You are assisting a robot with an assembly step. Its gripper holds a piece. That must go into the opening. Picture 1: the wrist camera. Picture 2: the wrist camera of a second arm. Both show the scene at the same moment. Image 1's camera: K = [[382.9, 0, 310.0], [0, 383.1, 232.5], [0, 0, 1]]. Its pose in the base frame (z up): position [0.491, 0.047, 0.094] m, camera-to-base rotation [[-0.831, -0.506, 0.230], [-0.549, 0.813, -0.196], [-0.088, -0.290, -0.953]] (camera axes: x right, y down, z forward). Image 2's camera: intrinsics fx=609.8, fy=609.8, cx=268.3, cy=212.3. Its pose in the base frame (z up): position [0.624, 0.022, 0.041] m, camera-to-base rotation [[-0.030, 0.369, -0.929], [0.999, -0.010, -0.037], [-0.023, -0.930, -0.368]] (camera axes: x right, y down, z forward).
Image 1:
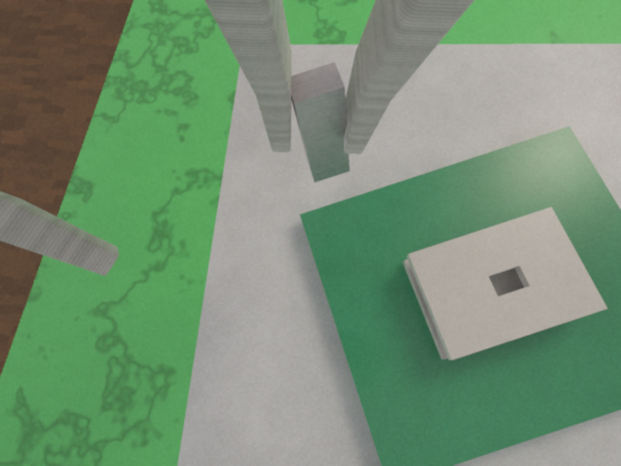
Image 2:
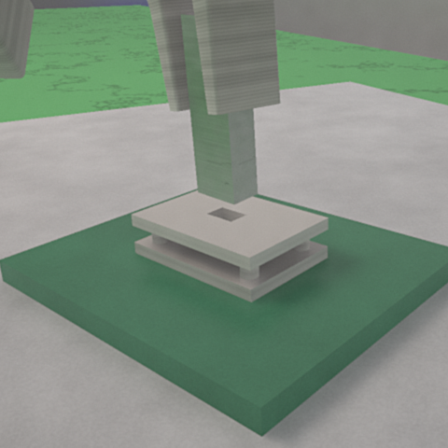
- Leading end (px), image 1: (328, 167)
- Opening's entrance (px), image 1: (508, 280)
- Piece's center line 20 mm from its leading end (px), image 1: (321, 120)
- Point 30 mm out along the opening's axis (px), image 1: (563, 257)
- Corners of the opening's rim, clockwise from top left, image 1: (488, 275), (519, 265), (529, 286), (497, 296)
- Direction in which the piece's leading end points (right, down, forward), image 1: [0.12, 0.33, 0.94]
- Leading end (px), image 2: (227, 193)
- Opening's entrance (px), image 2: (226, 214)
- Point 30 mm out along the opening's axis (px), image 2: (221, 111)
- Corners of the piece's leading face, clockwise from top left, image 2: (197, 192), (221, 182), (257, 193), (234, 204)
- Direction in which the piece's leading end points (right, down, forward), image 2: [0.04, 0.91, 0.42]
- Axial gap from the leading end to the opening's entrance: 27 mm
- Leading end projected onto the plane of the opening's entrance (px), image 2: (234, 320)
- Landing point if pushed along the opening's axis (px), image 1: (332, 204)
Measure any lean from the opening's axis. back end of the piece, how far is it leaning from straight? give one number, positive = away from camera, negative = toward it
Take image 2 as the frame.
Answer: -3°
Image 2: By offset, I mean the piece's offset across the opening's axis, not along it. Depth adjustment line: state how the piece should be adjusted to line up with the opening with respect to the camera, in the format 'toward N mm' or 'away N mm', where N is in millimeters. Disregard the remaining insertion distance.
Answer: away 58 mm
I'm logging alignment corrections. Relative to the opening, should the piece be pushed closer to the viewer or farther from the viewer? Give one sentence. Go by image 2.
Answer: It should be pushed farther from the viewer.
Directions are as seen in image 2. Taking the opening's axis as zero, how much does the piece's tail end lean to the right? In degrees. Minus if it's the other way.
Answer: -1
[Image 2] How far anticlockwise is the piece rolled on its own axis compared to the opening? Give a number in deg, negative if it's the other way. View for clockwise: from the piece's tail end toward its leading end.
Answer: -1
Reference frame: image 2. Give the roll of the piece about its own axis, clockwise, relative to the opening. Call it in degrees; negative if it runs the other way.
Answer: 1
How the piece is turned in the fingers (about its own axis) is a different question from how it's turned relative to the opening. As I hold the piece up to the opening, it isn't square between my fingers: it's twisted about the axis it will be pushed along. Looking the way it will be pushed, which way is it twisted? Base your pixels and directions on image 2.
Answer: Counterclockwise
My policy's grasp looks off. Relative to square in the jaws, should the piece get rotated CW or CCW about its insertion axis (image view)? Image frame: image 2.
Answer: CW
